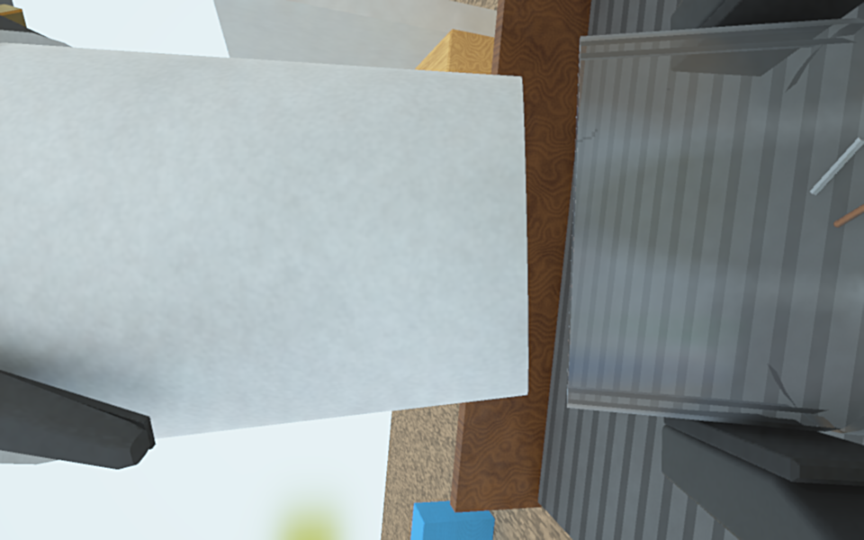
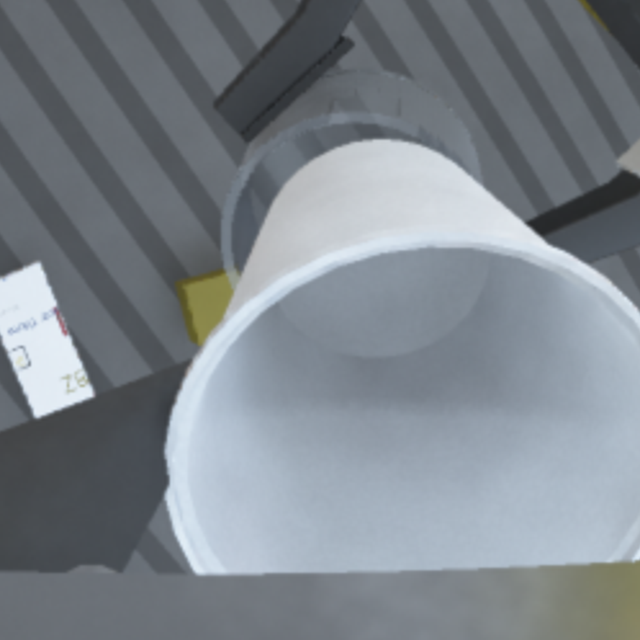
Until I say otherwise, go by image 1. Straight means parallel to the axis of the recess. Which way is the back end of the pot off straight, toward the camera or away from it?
Toward the camera, by 6°.
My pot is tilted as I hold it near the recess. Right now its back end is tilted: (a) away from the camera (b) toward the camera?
b
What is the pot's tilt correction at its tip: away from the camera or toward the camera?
The tip needs 6° toward the camera.
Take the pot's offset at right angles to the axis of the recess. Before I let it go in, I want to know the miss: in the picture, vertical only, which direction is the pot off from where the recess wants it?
Down
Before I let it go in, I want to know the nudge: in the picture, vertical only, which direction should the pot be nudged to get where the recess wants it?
Up
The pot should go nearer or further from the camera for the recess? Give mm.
Further, 4.0 mm.
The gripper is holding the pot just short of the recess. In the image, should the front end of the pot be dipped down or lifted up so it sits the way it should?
down
